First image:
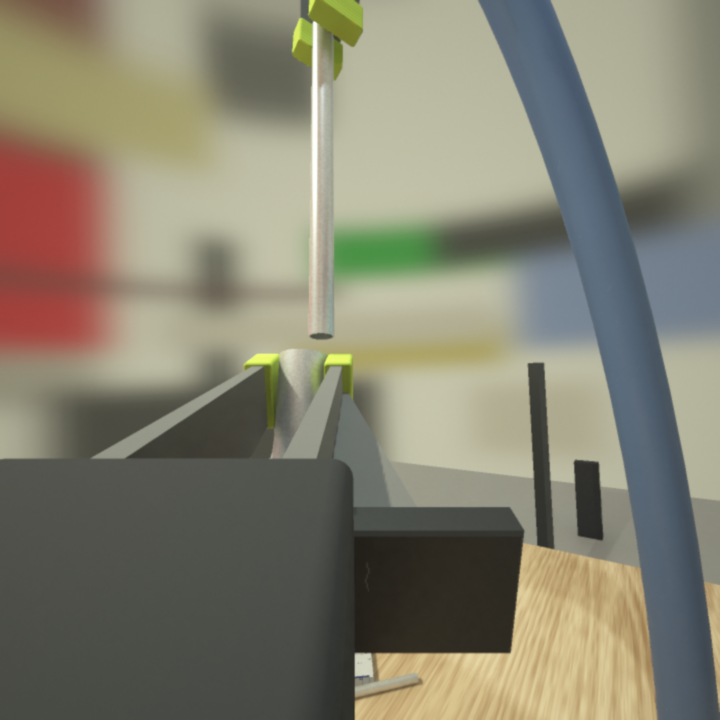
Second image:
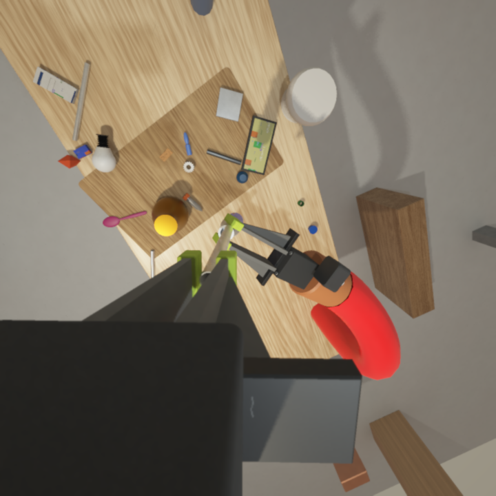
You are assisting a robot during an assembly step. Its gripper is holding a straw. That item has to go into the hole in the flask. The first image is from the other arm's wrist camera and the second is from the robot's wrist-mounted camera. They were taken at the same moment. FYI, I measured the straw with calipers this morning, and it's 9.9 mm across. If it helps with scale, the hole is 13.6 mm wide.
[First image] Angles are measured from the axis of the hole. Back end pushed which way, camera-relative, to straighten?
Away from the camera.
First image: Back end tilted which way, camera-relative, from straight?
Toward the camera.
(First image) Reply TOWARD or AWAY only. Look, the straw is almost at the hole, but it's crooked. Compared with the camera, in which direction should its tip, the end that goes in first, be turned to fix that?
TOWARD
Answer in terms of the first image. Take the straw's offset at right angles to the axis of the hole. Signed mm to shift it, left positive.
6.3 mm
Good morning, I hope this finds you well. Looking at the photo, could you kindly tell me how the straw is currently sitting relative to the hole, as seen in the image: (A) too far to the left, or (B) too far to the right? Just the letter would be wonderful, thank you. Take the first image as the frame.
B
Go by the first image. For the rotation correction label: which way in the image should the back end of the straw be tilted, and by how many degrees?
Right, 2°
